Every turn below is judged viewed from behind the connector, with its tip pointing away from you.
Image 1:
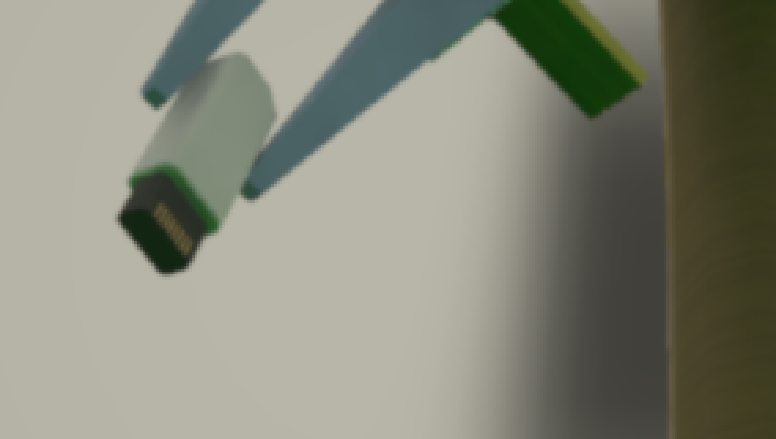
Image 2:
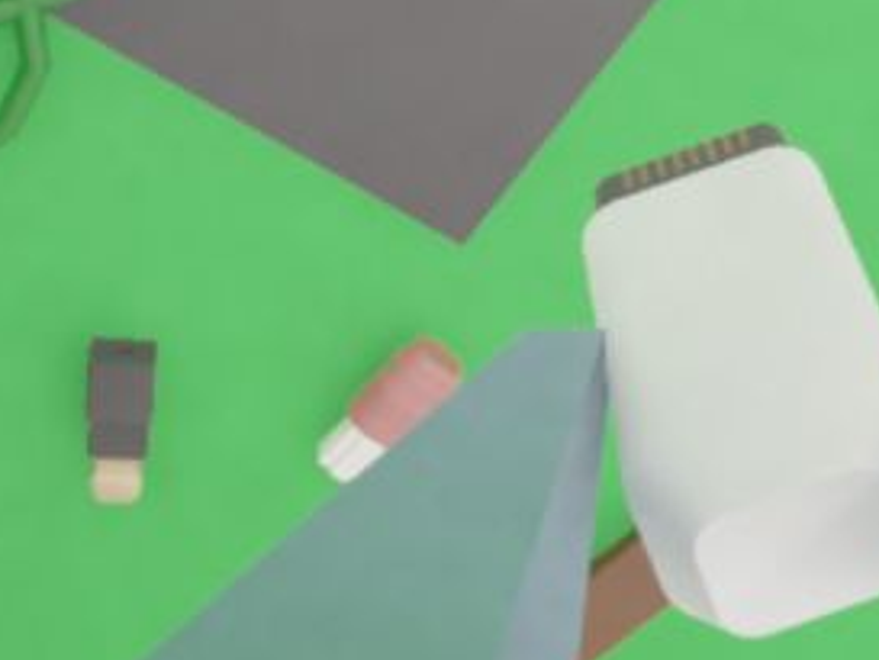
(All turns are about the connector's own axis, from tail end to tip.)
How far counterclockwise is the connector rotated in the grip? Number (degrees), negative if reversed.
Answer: 18
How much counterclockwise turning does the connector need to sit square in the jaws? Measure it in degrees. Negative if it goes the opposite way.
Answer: -18
